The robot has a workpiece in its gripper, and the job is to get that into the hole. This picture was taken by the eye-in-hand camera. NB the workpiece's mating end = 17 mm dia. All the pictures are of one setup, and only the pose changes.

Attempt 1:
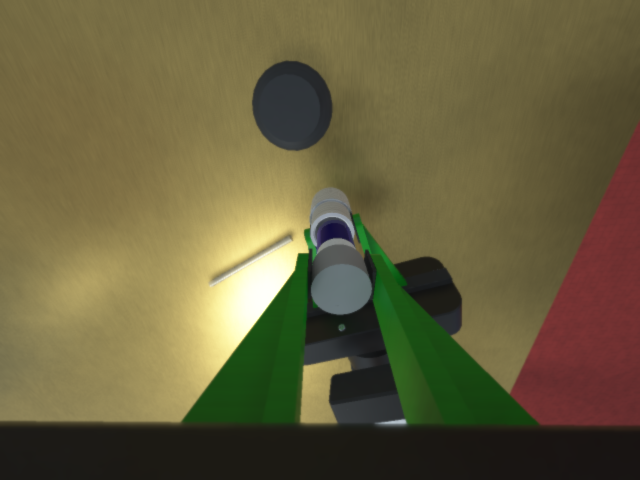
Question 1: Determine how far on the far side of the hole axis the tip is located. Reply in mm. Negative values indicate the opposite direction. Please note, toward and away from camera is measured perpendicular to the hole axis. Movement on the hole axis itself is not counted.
-5
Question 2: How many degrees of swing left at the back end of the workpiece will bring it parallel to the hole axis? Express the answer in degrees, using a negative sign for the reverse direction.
1
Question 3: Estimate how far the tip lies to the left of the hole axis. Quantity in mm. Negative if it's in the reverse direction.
-1
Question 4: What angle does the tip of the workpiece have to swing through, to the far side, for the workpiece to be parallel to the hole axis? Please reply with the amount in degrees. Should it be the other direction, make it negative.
0
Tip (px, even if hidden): (334, 235)
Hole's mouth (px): (332, 233)
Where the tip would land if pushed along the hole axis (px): (333, 225)

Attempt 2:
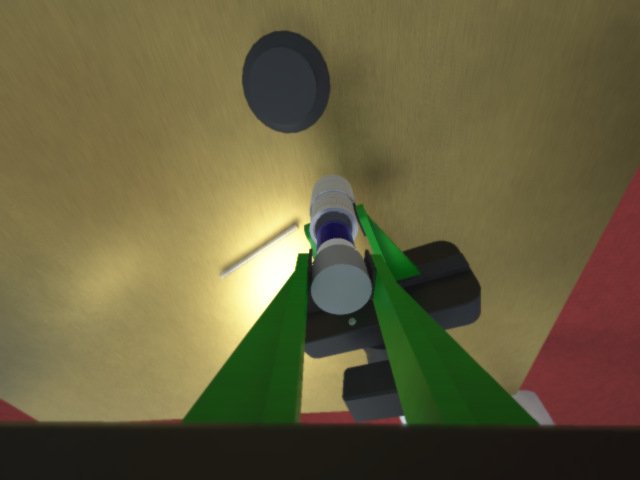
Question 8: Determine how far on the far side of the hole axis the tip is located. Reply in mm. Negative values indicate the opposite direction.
2
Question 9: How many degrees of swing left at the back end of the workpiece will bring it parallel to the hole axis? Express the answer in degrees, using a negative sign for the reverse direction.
2
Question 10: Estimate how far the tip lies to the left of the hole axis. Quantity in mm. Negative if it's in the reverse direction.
0
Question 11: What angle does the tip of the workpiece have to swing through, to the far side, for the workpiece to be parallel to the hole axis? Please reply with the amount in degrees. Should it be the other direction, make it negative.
-5
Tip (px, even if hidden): (334, 235)
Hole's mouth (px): (333, 229)
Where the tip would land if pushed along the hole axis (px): (333, 232)

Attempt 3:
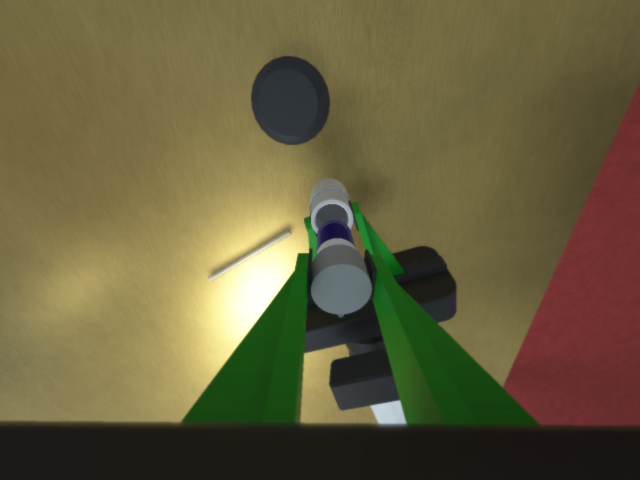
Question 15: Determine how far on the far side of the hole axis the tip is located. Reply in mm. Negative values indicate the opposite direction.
0
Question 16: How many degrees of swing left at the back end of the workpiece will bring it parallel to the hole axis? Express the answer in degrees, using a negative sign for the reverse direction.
0
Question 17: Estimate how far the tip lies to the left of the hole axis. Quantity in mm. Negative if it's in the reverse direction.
0
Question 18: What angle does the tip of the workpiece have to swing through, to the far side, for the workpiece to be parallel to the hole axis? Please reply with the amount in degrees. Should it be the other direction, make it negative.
0
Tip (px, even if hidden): (334, 235)
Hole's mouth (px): (332, 220)
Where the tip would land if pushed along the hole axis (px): (332, 220)

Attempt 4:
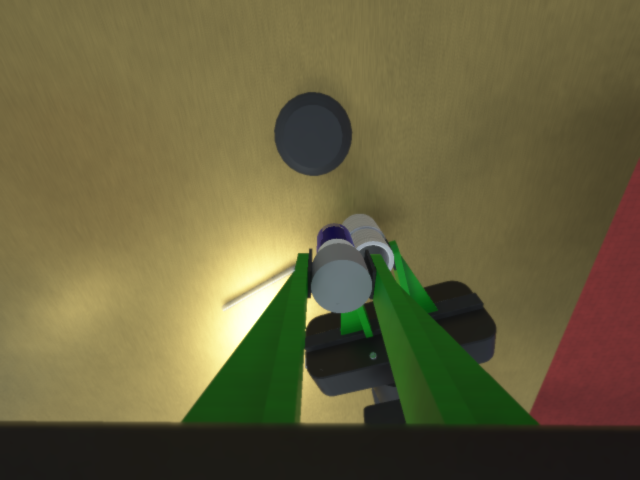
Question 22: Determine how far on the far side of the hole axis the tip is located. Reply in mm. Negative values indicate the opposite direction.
-22
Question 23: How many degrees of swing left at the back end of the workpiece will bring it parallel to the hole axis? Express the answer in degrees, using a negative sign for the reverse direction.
0
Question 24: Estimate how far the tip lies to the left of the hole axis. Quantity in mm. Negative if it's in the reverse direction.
15
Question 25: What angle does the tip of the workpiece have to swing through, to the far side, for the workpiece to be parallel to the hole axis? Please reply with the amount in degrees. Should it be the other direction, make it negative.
0
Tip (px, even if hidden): (333, 238)
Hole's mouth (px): (372, 261)
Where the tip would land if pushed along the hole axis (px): (333, 234)

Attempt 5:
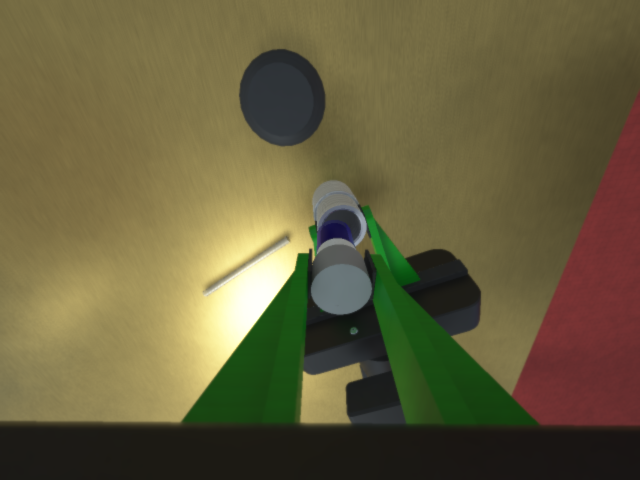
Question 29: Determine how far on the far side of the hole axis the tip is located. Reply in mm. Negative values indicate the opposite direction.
2
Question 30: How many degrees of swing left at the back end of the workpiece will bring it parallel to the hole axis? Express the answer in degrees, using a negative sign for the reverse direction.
-2
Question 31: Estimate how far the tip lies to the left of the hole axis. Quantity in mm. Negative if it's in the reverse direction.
5
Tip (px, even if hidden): (334, 235)
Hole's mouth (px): (342, 228)
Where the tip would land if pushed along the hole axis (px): (333, 234)

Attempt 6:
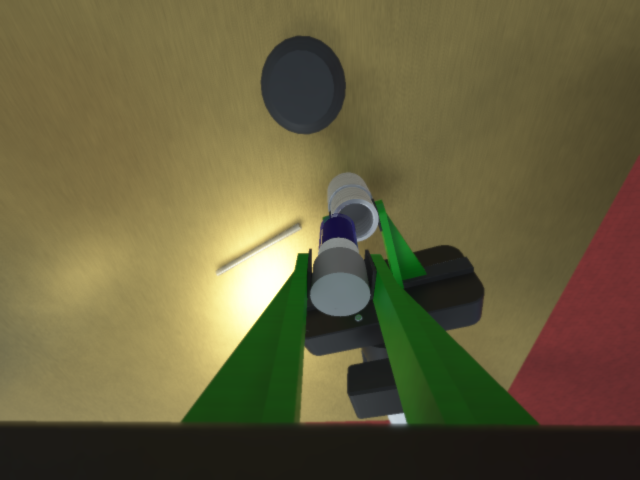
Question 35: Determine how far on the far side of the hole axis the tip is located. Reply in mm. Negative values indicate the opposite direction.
-2
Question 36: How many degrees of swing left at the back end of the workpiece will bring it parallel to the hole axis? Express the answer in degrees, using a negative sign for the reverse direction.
-3
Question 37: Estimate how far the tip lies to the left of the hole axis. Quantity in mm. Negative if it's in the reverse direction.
9
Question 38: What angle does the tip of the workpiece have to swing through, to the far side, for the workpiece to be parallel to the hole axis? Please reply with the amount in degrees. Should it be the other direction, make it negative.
5
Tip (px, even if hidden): (337, 227)
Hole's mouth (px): (355, 221)
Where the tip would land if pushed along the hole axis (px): (336, 221)
